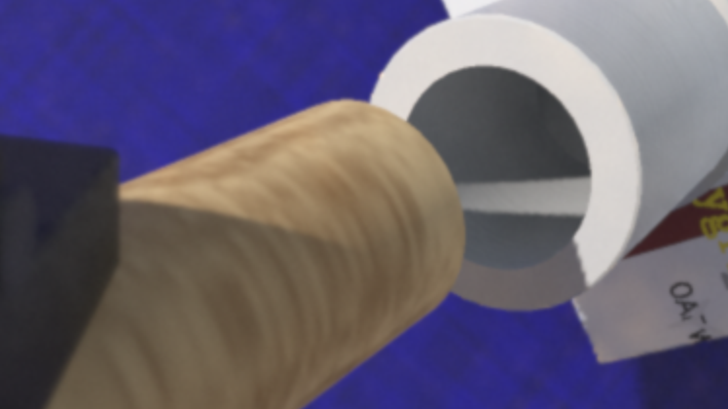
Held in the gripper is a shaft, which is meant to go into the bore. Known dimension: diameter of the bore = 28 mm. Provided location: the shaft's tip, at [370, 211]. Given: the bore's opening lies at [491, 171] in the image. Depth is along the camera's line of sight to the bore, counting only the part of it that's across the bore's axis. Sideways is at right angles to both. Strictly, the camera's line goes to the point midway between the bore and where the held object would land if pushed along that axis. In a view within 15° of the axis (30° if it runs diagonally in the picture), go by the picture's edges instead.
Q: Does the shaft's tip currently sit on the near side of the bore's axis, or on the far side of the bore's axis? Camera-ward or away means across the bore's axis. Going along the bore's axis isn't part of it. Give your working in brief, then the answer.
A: Leading end at [370, 211], bore at [491, 171]
Gap along the axis ≈ 21.6 mm
Pushed straight in, it lands at [455, 160]
Its miss has a component of 24.6 px to the far side
Scale that way ≈ 6.41 px/mm
Offset = 24.6 / 6.41 = 3.8 mm
Answer: far side

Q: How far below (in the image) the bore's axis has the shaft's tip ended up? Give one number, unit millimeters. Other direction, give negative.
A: -3.8

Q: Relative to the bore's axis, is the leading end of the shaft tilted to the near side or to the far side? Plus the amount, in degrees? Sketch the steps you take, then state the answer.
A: Leading end at [370, 211]
30 mm back along its center line: [207, 304]
If it were straight, that would be at [209, 308]
The difference has a component of 0.1 px to the near side
At about 6.75 px/mm, that's 0.1 / 6.75 = 0.0 mm
Its rear end leans asin(0.0 / 30) = 0° that way
Answer: 0 deg

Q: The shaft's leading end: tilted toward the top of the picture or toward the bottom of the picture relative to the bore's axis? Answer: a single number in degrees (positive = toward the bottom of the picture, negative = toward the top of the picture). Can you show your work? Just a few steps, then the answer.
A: Leading end at [370, 211]
30 mm back along its center line: [207, 304]
If it were straight, that would be at [209, 308]
The difference has a component of 5.2 px toward the top of the picture
At about 10.12 px/mm, that's 5.2 / 10.12 = 0.5 mm
Its rear end leans asin(0.5 / 30) = 1° that way, so its leading end points toward the bottom of the picture
Answer: +1
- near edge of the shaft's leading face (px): [440, 166]
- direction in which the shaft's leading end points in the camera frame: [0.55, -0.38, 0.74]
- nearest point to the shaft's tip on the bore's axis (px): [409, 225]
